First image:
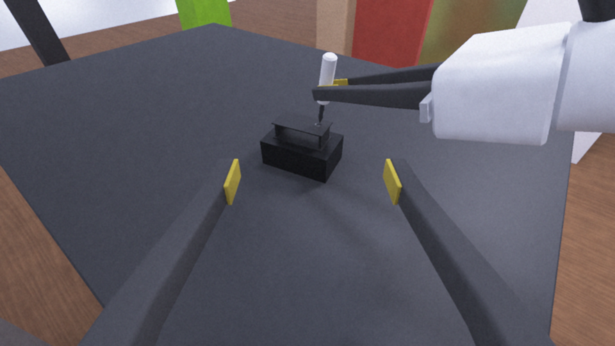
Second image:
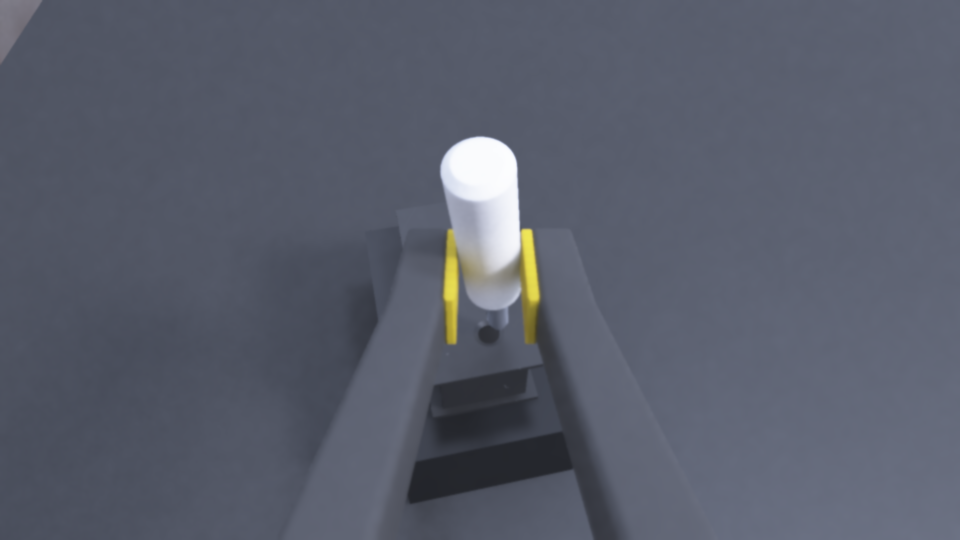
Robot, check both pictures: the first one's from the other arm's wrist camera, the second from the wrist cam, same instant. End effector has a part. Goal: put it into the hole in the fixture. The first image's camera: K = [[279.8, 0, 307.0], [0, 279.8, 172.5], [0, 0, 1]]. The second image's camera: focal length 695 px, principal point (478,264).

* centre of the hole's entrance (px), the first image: (318,124)
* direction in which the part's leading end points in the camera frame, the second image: [0.08, 0.45, 0.89]
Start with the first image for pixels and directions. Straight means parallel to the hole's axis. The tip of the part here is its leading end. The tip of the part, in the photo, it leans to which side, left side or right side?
left
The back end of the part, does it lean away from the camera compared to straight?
No
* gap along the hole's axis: 1.2 mm
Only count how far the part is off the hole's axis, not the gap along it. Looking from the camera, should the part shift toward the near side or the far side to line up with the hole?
Near side
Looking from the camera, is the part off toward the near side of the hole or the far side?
Far side
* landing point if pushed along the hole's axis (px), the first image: (319,123)
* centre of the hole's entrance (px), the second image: (488,333)
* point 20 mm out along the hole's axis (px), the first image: (318,109)
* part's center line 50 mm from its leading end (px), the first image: (325,86)
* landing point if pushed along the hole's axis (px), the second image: (499,332)
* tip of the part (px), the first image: (319,122)
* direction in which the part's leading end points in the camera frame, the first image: [-0.08, 0.62, 0.78]
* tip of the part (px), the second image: (499,330)
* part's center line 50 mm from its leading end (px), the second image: (489,250)
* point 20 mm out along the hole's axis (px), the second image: (489,294)
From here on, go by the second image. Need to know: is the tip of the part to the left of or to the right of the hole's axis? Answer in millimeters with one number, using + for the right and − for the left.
3.1
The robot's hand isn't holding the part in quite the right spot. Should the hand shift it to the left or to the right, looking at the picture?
It should shift it to the left.
